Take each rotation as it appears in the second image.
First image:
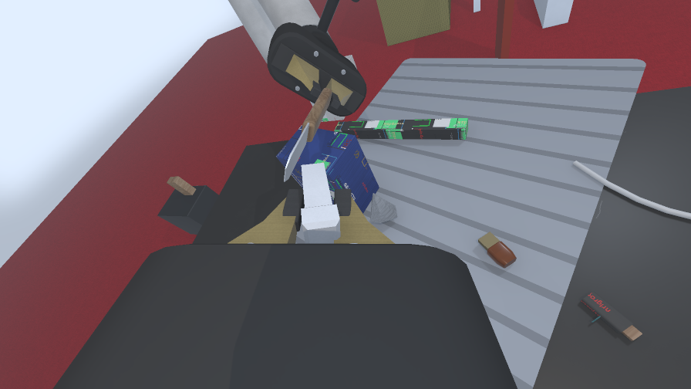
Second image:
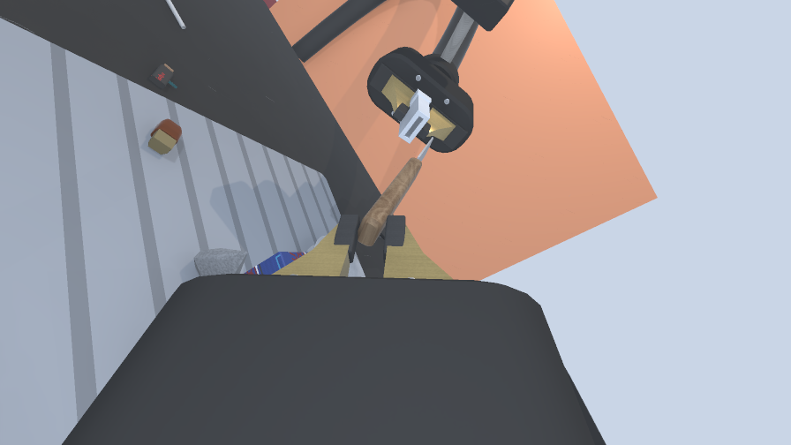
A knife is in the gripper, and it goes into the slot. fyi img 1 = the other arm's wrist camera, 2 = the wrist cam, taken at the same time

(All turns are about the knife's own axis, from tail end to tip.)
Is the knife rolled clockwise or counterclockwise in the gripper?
clockwise
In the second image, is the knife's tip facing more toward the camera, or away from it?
away
